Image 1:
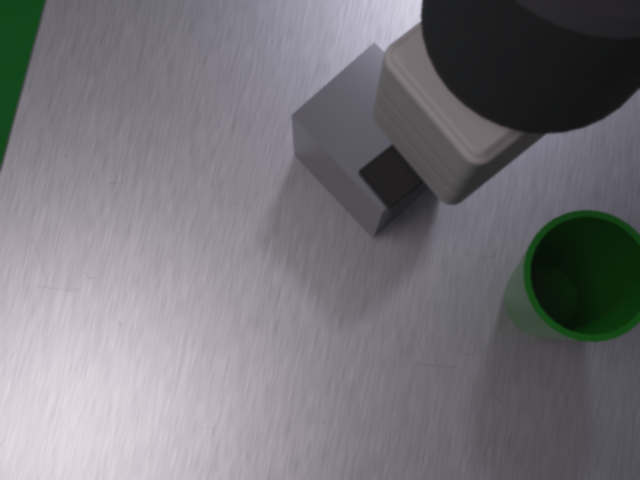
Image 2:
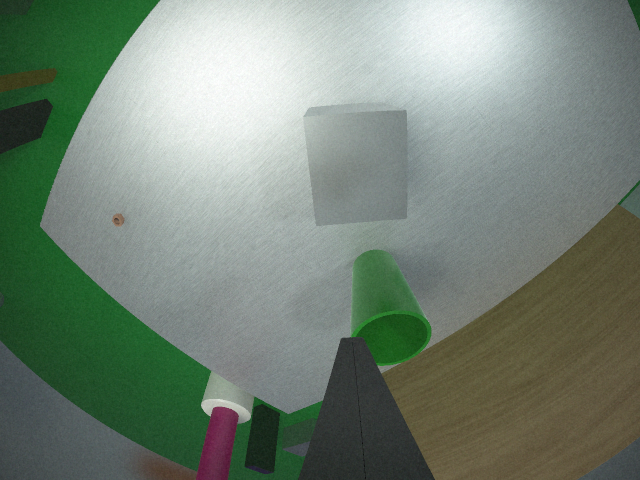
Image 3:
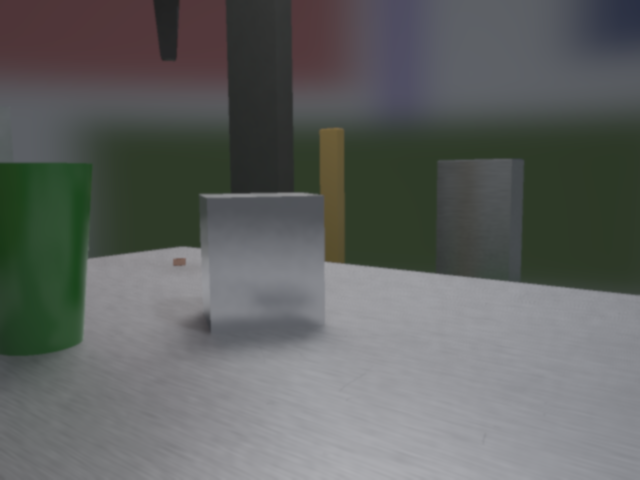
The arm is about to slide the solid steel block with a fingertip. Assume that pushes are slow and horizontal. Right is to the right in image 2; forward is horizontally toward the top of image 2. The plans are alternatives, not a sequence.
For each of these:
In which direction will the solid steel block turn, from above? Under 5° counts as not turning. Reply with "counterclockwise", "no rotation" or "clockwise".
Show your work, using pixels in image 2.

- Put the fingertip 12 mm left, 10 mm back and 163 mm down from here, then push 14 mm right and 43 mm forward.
Center of mass: [353, 155]
Path: [323, 213] to [339, 169]
Looking along the push, its line passes 1 mm left of the center of mass.
That leaves almost no lever to turn it.
Answer: no rotation

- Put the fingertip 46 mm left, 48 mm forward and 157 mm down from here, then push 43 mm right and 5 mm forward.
Center of mass: [353, 155]
Path: [283, 154] to [334, 148]
Looking along the push, its line passes 1 mm left of the center of mass.
That leaves almost no lever to turn it.
Answer: no rotation
